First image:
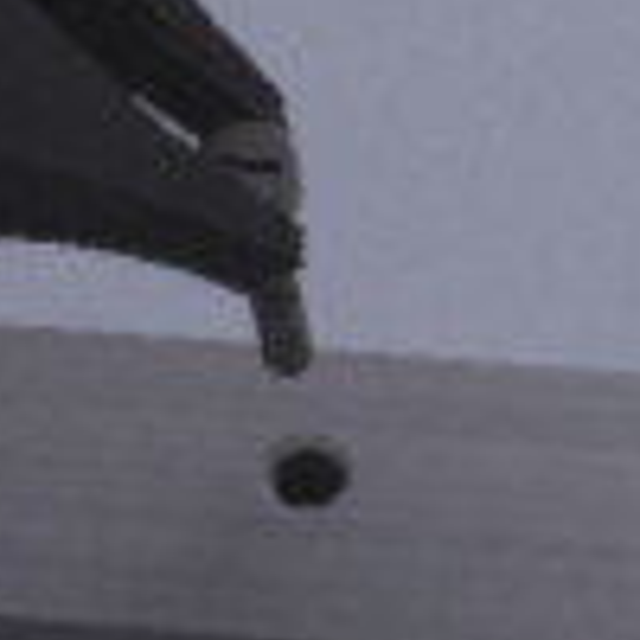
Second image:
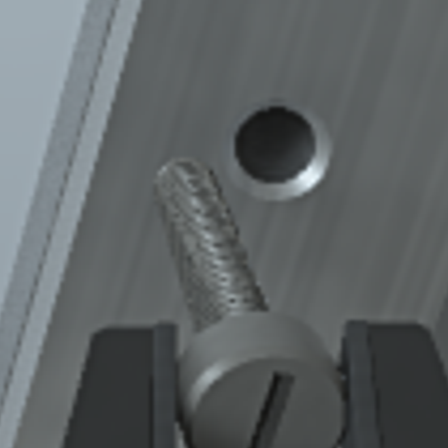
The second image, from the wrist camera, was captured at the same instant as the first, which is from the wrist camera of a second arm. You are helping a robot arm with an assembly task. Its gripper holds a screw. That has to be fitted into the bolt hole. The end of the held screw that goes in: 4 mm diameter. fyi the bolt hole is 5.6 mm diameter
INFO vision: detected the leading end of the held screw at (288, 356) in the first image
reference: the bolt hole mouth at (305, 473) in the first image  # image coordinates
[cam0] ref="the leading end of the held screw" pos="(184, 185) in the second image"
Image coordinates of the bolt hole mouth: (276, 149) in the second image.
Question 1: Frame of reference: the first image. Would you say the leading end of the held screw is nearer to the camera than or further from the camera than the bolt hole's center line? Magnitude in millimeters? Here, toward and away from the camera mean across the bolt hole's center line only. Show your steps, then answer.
The first image: tip at (288, 356), bolt hole at (305, 473)
The second image: tip at (184, 185), bolt hole at (276, 149)
Let g be the gap along the axis, d the offset away from the first image's camera, and s the offset to the right in the first image
s ≈ 0.7 mm
In the first image it looks 9.0 mm out along the axis: 0.52 g + 0.85 d = 9.0
In the second image it looks -6.0 mm across the axis (right is positive): -0.99 d + 0.15 s = -6.0
Solving: g = 7.2 mm, d = 6.2 mm
So: Further, 6.2 mm
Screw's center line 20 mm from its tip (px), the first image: (260, 233)
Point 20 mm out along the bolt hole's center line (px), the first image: (275, 334)
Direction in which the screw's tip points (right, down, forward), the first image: [0.11, 0.35, 0.93]
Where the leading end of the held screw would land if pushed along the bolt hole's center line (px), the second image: (183, 147)
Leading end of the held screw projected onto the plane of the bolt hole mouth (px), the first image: (299, 405)

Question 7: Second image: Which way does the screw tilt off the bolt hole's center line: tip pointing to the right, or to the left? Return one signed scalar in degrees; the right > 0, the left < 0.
-6

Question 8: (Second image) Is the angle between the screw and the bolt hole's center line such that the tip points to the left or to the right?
Left
